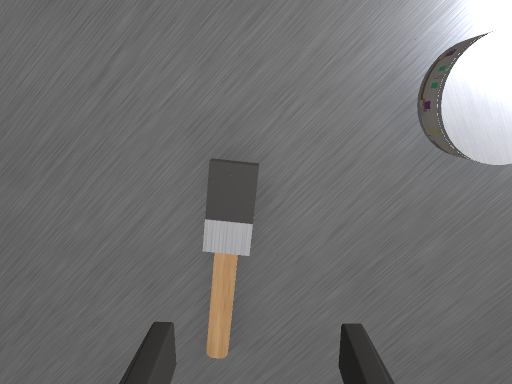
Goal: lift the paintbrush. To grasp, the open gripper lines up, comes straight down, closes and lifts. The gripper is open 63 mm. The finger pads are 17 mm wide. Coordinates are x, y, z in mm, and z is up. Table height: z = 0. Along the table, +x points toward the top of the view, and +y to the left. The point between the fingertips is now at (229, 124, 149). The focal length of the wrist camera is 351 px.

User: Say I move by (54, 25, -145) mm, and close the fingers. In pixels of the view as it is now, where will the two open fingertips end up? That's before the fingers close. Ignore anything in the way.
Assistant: (182, 153) and (266, 154)

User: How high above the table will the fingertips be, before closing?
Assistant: 4 mm

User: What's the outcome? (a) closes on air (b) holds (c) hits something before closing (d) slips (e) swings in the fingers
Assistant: b
